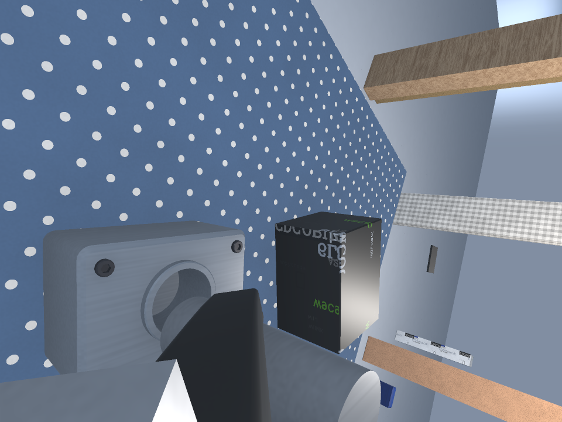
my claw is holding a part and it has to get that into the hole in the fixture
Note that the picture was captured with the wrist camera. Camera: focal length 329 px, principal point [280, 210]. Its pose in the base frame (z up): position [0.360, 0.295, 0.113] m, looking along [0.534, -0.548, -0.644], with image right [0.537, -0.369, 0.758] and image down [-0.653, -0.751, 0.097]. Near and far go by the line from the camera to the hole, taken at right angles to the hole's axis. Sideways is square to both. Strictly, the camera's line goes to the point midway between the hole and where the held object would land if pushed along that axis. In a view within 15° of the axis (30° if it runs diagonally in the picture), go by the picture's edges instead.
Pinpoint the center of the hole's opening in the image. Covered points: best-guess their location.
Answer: [184, 302]
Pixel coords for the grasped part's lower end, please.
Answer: [191, 329]
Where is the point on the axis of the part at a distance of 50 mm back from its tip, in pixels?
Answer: [343, 416]
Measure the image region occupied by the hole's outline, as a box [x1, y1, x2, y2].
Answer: [152, 268, 211, 336]
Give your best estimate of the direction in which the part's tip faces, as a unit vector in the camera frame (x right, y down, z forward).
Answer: [-0.76, -0.10, 0.64]
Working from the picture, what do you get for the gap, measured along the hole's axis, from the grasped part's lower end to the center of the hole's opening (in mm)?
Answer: 3.8 mm
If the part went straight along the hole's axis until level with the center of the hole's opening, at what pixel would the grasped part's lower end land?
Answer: [183, 325]
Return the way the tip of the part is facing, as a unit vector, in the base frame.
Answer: [0.00, 0.00, -1.00]
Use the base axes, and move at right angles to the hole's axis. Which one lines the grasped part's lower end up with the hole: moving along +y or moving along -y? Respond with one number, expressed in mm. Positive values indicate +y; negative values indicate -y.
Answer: +5.6
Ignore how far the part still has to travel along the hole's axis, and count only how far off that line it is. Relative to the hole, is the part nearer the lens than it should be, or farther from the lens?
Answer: Farther
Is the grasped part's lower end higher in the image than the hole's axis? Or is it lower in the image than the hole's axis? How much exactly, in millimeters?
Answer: Lower, 5.7 mm
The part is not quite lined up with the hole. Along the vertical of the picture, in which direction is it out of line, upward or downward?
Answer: Downward
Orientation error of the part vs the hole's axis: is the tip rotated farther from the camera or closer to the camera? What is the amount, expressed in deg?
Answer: 0.0°
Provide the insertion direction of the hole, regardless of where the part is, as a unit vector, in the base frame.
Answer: [0.00, 0.00, -1.00]
